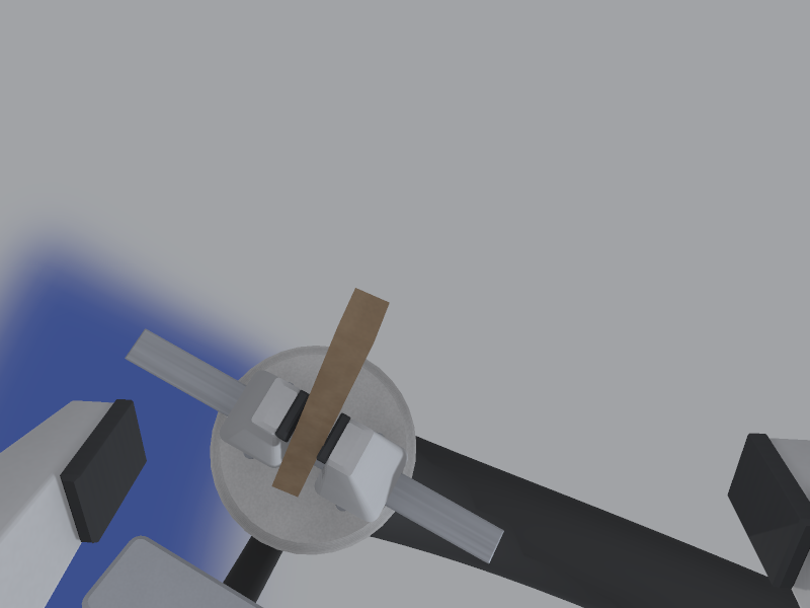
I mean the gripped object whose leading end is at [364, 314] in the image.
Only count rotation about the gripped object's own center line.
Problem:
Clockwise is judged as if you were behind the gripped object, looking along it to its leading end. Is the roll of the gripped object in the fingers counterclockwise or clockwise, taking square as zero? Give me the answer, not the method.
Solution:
clockwise
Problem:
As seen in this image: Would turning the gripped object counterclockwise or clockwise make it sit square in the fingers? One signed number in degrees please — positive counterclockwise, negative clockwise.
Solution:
-7
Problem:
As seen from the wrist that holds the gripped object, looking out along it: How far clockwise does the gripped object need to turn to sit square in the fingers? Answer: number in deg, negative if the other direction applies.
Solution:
-7
